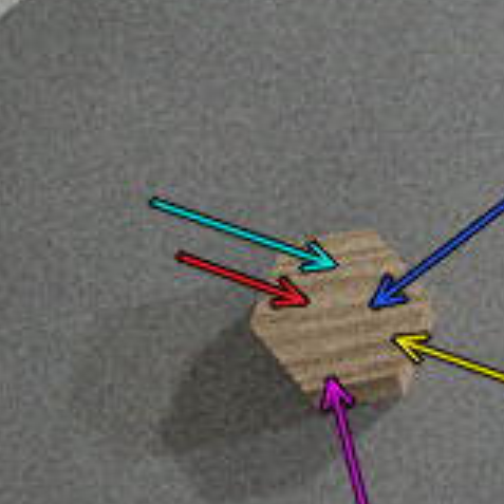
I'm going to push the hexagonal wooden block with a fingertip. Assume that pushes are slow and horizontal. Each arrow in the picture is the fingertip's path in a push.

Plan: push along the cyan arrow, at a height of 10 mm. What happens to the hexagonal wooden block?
It slides, and turns clockwise by about 25° (seen from above).
